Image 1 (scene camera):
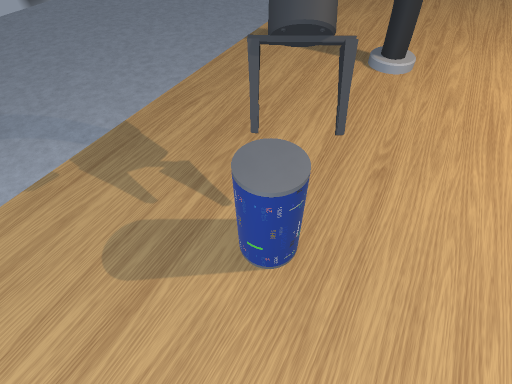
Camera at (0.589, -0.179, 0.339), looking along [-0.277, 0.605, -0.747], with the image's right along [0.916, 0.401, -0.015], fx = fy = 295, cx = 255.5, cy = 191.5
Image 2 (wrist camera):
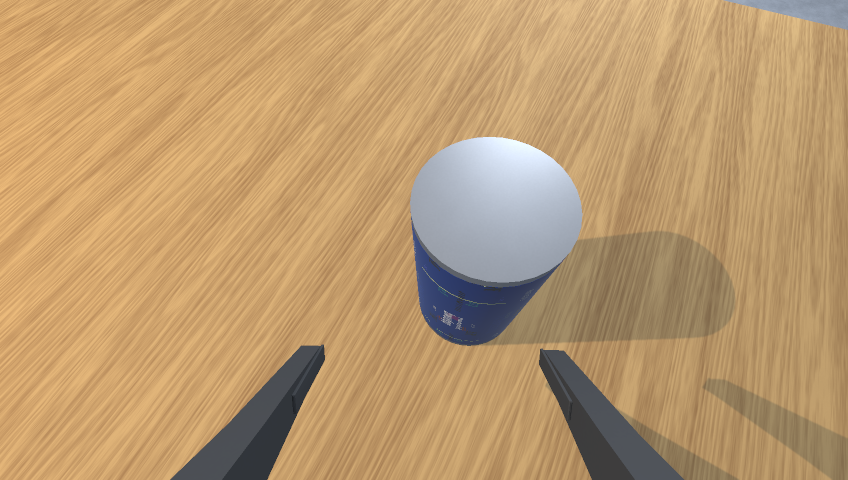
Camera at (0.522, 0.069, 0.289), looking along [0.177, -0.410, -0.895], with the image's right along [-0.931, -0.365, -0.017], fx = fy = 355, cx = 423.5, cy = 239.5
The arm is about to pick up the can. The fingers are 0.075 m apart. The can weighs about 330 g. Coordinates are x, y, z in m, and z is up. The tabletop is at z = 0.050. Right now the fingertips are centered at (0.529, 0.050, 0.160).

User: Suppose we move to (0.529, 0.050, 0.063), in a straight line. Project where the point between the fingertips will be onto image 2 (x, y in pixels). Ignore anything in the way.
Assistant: (430, 380)

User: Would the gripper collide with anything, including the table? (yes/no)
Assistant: no

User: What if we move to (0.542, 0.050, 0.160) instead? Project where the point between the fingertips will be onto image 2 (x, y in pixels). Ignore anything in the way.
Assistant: (396, 340)

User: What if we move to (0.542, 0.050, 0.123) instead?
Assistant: (404, 356)

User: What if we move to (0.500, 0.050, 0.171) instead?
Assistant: (520, 384)

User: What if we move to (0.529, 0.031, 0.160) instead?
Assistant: (449, 304)

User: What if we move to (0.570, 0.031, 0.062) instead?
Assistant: (381, 325)

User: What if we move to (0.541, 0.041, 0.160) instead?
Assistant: (410, 316)

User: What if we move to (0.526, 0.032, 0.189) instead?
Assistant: (463, 284)

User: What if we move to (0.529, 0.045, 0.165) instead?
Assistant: (436, 337)
